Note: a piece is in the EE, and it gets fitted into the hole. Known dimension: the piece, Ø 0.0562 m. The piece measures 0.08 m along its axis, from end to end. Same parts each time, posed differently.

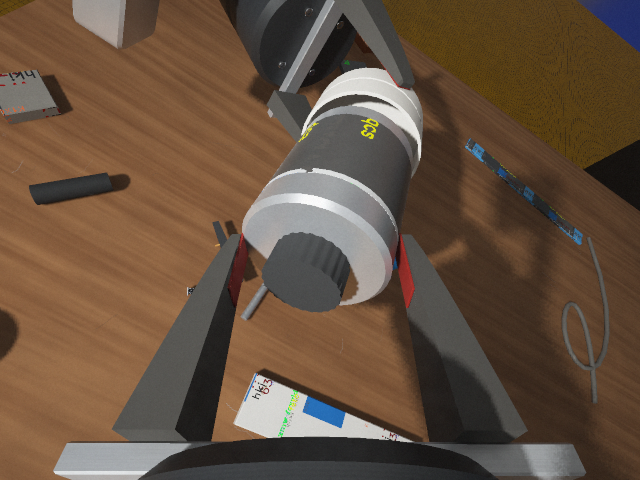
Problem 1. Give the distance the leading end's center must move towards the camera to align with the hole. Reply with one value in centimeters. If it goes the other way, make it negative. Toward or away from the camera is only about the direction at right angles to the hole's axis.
-0.03
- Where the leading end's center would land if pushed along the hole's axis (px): [358, 152]

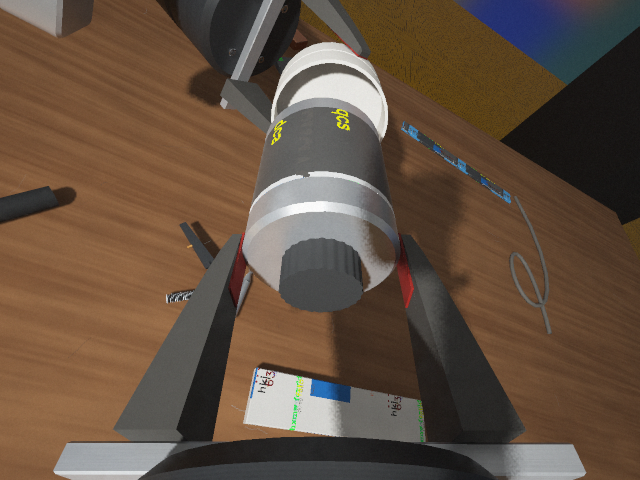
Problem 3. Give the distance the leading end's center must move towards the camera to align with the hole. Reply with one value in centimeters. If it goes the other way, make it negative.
+0.41
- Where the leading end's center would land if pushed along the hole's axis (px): [322, 130]

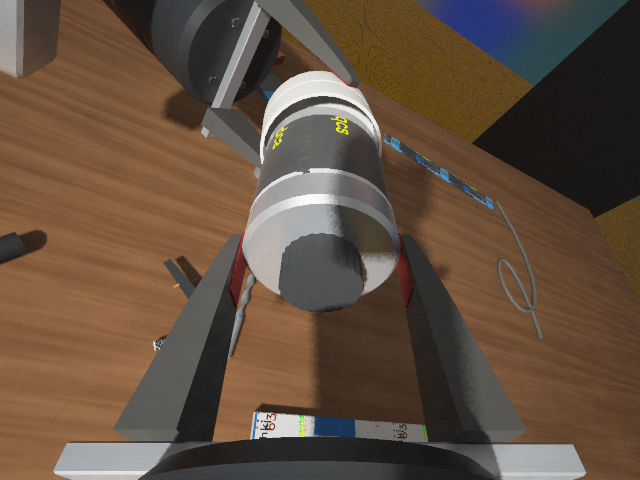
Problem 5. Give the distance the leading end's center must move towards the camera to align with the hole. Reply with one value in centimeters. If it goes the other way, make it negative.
+0.13
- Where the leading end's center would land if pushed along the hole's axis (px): [321, 157]

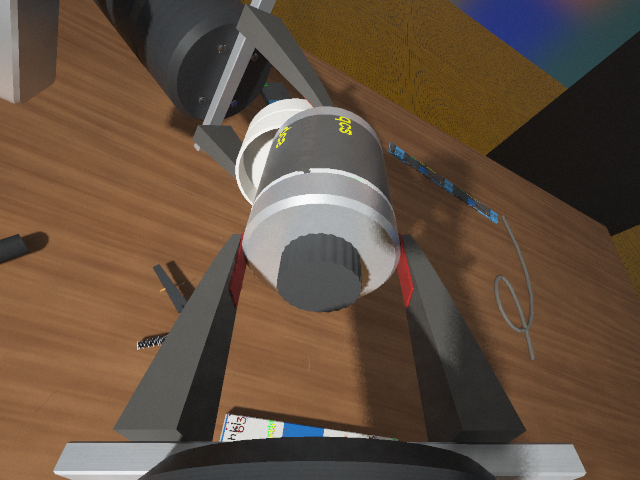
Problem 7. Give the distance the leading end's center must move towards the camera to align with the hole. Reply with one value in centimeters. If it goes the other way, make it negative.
-1.35
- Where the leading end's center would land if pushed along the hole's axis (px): [326, 159]

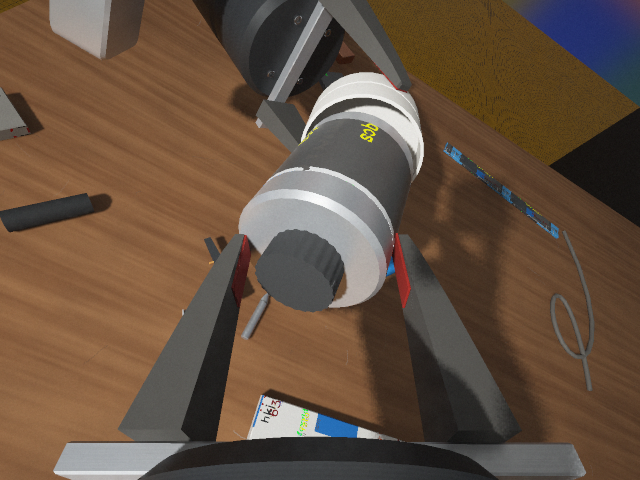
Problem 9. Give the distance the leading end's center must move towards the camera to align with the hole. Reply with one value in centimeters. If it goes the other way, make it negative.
+0.26
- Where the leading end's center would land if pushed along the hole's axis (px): [357, 161]

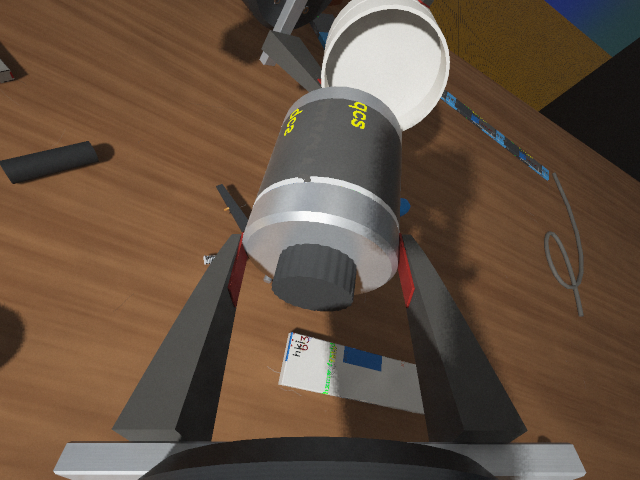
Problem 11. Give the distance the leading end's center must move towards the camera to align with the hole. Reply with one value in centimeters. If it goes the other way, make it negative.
+1.32
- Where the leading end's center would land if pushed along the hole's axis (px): [342, 109]

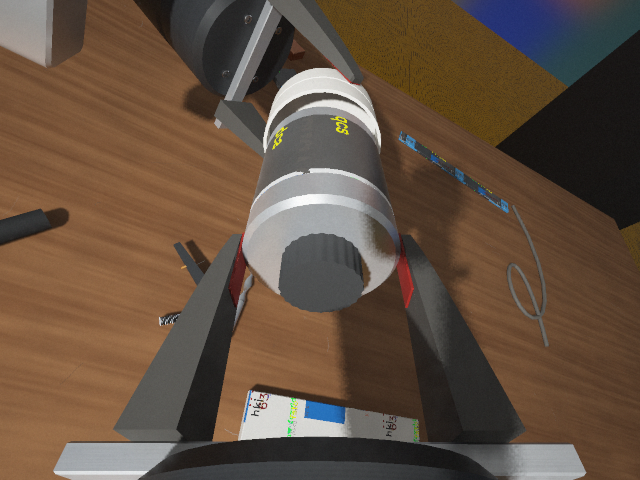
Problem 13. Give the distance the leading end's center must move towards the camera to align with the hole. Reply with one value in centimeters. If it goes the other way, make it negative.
0.00
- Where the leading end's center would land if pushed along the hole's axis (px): [322, 149]
